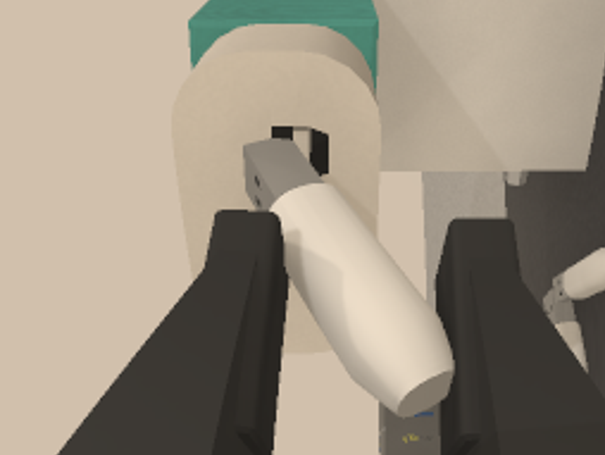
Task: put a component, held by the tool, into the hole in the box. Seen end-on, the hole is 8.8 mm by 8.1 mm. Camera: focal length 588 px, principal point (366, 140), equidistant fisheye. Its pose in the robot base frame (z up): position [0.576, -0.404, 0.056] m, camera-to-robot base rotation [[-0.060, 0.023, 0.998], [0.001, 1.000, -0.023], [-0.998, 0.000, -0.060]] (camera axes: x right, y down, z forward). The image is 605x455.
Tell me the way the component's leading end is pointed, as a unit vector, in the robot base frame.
[0.71, -0.55, 0.44]
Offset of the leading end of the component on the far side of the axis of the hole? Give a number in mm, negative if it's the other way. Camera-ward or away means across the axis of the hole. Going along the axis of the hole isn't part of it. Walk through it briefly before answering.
Leading end at (268, 161), hole at (300, 154)
Gap along the axis ≈ 2.1 mm
Pushed straight in, it lands at (269, 154)
Its miss has a component of 5.8 px farther from the camera
Scale that way ≈ 6.3 px/mm
Offset = 5.8 / 6.3 = 0.9 mm
=> +0.9
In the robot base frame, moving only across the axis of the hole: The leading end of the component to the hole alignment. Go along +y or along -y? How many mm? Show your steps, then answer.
Move right ≈ 4.4 mm, along [0.08, 0.16, -0.98]
Move farther from the camera ≈ -0.9 mm, along [0.43, 0.89, 0.18]
y: 4.4 × 0.16 + -0.9 × 0.89 = -0.1 mm
=> -y, 0.1 mm
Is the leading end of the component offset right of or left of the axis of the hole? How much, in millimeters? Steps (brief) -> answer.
Leading end at (268, 161), hole at (300, 154)
Gap along the axis ≈ 2.1 mm
Pushed straight in, it lands at (269, 154)
Its miss has a component of 30.5 px left
Scale that way ≈ 7.01 px/mm
Offset = 30.5 / 7.01 = 4.4 mm
=> Left, 4.4 mm
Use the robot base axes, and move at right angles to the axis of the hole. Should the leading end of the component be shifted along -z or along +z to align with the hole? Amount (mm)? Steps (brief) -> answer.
Move right ≈ 4.4 mm, along [0.08, 0.16, -0.98]
Move farther from the camera ≈ -0.9 mm, along [0.43, 0.89, 0.18]
z: 4.4 × -0.98 + -0.9 × 0.18 = -4.5 mm
=> -z, 4.5 mm
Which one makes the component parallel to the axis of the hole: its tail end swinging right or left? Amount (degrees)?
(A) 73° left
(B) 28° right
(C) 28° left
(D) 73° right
C
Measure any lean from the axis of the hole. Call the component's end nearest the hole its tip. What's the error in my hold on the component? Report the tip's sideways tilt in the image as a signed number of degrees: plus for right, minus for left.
-28°
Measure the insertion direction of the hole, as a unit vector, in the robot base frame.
[0.90, -0.44, 0.00]
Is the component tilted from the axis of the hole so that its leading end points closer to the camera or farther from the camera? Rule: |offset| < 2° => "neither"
Closer
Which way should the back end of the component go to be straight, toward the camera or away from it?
Toward the camera, by 6°.
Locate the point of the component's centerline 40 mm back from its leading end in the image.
(425, 389)
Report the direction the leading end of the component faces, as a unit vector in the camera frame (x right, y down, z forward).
[-0.48, -0.53, 0.70]
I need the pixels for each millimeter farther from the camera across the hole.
6.3
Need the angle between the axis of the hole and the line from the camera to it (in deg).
26°
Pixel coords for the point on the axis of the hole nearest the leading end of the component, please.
(299, 160)
